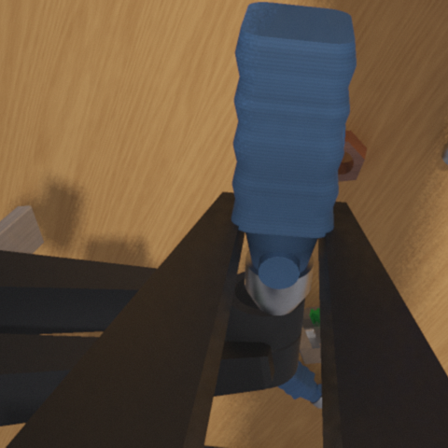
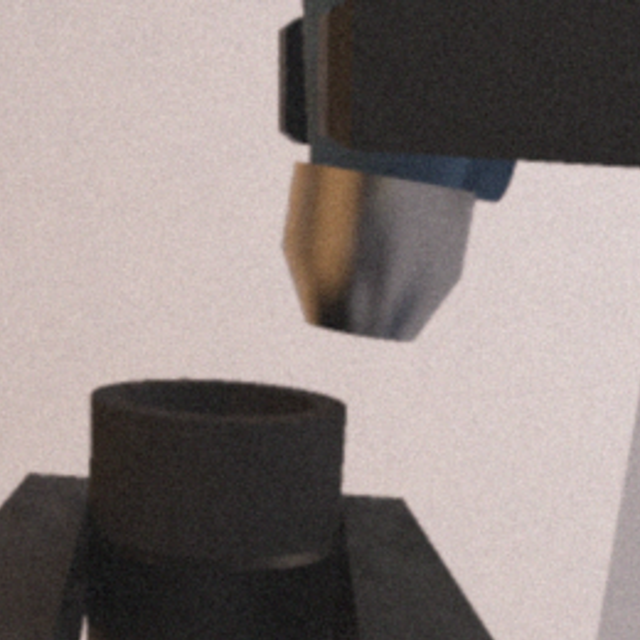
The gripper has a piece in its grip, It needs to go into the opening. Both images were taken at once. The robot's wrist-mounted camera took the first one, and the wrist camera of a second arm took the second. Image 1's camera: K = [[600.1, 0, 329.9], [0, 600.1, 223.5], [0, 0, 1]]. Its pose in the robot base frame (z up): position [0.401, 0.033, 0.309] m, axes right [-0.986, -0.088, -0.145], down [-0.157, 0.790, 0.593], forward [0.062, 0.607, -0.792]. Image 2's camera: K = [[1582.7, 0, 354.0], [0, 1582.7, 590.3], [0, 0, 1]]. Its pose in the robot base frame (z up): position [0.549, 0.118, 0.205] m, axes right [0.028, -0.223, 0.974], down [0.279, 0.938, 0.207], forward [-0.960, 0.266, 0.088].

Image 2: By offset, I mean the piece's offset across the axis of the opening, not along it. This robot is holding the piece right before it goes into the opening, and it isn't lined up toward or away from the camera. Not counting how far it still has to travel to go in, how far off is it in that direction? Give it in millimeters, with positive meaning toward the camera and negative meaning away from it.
-4.8 mm
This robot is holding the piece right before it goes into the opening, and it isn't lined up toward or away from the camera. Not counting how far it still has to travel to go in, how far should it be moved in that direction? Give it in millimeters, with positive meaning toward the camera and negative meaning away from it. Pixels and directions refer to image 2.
+4.8 mm
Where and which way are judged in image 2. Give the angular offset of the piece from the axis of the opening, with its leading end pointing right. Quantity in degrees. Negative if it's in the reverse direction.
-6
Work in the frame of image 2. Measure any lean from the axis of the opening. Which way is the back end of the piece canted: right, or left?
It's canted right.
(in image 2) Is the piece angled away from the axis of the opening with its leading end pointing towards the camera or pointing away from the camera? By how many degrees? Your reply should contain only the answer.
towards, 1°
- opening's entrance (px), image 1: (265, 291)
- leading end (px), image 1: (276, 301)
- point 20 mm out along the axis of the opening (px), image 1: (270, 221)
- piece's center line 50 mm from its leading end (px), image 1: (293, 96)
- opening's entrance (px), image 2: (220, 399)
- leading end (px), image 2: (359, 331)
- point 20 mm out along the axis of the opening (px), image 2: (230, 137)
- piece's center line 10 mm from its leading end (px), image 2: (380, 206)
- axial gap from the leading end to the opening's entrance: 5.5 mm
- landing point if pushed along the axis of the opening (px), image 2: (355, 397)
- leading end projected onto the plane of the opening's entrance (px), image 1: (274, 320)
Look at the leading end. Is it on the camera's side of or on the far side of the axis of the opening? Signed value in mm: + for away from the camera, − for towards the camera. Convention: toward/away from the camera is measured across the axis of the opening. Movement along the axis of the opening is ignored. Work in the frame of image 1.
-11.6
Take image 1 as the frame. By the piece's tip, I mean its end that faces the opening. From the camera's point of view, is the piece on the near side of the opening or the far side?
The near side.
